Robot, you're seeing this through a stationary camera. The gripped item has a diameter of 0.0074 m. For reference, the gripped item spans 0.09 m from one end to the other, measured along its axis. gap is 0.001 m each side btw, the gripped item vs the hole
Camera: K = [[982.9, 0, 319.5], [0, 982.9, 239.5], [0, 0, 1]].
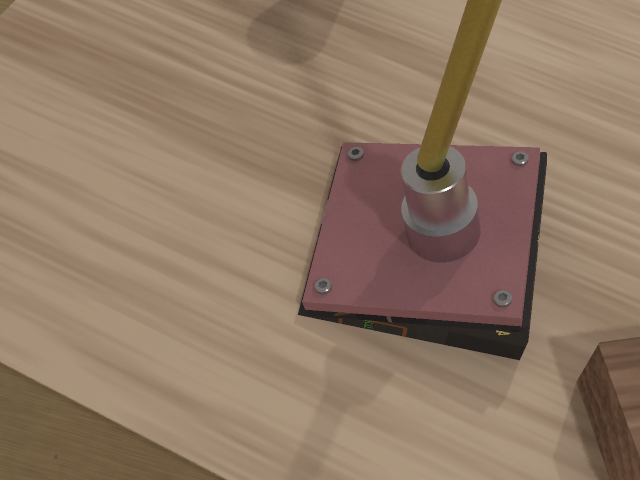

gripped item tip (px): [429, 161]
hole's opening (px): [432, 167]
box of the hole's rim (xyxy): [415, 154, 449, 180]
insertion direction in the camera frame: [0.20, 0.59, 0.79]
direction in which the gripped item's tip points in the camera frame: [-0.12, 0.56, 0.82]
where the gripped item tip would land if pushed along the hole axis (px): [430, 164]
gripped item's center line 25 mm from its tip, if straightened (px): [419, 97]
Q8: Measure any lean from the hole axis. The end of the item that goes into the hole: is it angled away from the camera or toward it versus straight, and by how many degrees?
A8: Away from the camera, 3°
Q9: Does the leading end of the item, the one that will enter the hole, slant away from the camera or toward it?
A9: away
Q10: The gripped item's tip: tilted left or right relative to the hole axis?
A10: left
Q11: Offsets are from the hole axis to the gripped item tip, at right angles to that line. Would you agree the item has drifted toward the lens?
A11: No
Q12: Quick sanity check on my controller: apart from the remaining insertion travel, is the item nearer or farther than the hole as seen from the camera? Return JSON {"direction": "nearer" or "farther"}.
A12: {"direction": "farther"}
